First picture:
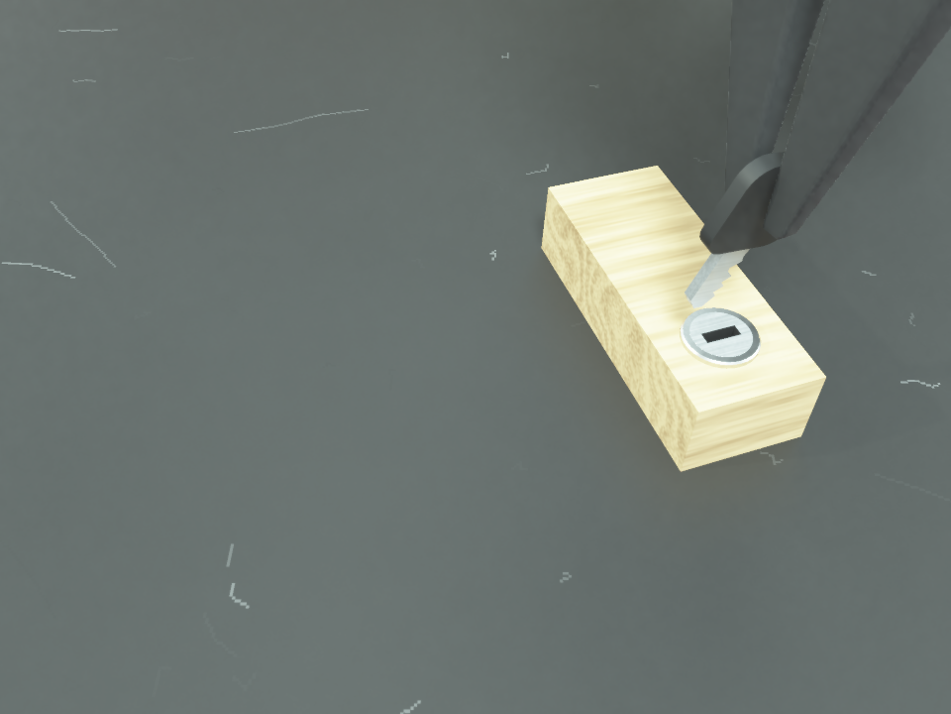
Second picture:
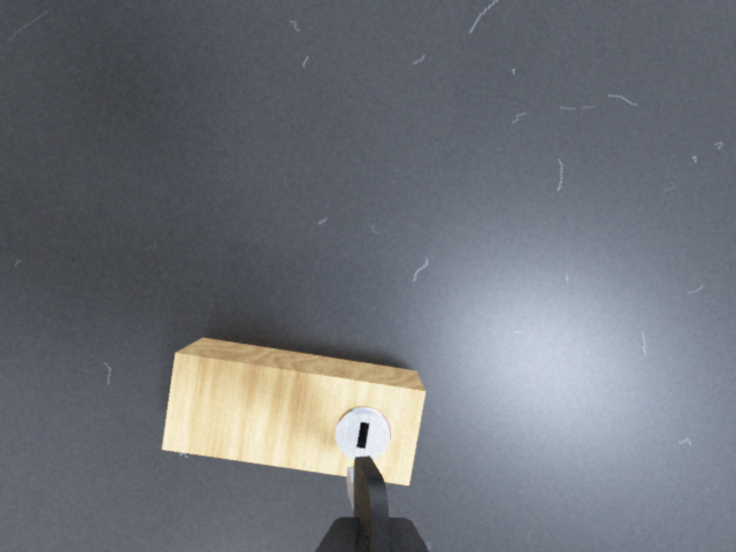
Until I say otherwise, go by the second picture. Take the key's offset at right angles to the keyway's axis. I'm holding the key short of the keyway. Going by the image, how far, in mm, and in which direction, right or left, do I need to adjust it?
3.4 mm, right

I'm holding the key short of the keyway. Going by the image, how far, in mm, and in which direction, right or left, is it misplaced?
3.4 mm, left

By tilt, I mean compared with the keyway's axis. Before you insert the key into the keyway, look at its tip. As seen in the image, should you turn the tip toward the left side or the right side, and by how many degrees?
The right side, 9 degrees

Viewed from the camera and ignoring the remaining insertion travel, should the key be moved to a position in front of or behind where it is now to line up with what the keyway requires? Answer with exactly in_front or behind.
in_front

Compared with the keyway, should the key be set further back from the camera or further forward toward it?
Further forward

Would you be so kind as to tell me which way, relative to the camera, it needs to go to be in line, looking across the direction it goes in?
Toward the camera

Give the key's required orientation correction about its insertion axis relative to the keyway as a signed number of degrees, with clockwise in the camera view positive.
9°

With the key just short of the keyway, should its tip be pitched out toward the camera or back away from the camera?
Out toward the camera

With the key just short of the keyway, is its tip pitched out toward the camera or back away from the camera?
Back away from the camera
